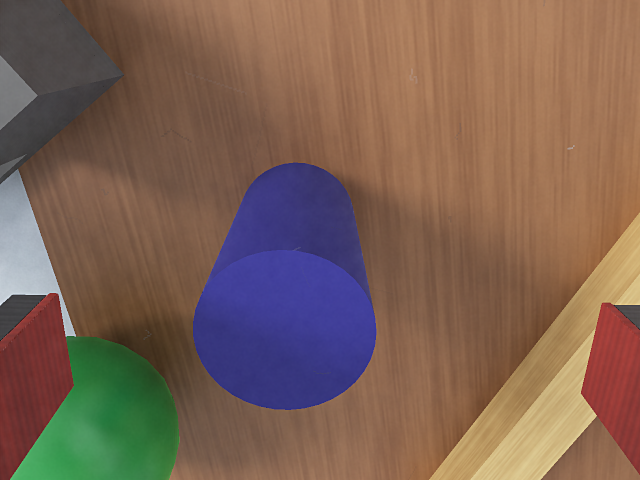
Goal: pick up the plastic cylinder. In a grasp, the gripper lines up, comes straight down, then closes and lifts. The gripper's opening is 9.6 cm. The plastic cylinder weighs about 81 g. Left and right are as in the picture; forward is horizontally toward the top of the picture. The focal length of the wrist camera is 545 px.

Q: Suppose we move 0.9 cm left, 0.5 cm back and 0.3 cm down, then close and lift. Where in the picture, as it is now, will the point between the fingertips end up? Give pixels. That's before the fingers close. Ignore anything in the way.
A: (284, 357)

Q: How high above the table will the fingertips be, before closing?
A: 8.7 cm

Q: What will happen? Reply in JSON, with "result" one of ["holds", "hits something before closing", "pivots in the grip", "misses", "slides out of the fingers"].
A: {"result": "misses"}

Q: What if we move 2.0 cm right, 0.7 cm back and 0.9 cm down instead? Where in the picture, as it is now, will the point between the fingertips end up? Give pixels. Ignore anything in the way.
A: (426, 349)

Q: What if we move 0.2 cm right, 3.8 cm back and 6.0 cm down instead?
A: (331, 346)

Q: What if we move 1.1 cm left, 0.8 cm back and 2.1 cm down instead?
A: (278, 322)

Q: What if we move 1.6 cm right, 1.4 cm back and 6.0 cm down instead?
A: (381, 276)
